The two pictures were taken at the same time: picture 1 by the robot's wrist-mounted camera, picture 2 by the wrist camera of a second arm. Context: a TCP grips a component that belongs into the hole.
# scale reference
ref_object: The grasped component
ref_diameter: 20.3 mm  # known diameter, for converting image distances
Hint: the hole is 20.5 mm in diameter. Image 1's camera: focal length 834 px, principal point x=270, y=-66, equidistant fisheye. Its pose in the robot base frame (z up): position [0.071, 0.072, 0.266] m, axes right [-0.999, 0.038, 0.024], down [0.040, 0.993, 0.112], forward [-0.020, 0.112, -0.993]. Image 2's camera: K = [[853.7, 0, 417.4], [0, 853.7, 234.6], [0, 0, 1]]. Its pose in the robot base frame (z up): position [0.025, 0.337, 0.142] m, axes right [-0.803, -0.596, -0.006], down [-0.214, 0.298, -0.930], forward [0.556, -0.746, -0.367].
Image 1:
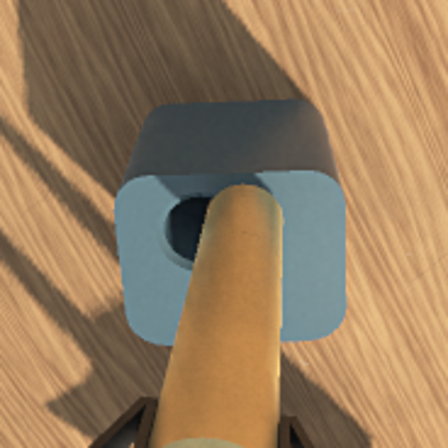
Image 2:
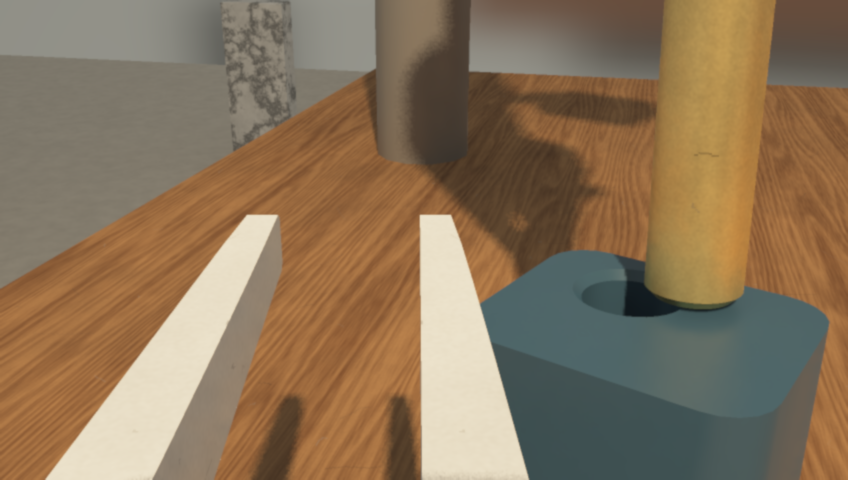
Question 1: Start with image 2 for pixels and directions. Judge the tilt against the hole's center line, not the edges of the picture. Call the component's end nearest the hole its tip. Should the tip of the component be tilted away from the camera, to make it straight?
Yes
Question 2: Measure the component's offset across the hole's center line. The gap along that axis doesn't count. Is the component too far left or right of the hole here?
right
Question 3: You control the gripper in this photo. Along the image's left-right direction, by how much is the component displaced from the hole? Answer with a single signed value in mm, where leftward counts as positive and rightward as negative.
-13.0 mm
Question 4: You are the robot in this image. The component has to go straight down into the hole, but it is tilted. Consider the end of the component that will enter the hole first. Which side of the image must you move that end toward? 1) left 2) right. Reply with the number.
1
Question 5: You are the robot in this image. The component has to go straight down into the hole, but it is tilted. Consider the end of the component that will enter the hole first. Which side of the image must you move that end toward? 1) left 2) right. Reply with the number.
1
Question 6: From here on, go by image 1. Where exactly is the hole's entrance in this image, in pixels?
x=201, y=233
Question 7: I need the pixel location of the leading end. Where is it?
x=245, y=216
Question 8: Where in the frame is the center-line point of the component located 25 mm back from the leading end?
x=239, y=256
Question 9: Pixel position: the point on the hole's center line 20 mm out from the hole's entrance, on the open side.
x=197, y=269
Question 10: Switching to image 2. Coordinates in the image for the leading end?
x=692, y=294
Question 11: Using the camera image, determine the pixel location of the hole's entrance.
x=629, y=291
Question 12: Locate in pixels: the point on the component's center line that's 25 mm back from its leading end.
x=702, y=181
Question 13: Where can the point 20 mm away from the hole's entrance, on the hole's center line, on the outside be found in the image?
x=637, y=205
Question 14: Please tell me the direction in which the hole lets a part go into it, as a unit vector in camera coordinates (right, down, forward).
[0.01, 0.93, 0.37]
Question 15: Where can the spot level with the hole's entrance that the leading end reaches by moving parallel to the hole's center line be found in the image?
x=691, y=297
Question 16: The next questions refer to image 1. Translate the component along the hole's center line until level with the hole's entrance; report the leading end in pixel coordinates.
x=245, y=215
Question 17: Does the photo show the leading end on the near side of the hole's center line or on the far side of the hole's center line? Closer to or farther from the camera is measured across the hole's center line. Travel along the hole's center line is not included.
near side
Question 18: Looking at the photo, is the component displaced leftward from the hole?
No
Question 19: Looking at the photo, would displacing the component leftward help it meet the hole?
Yes
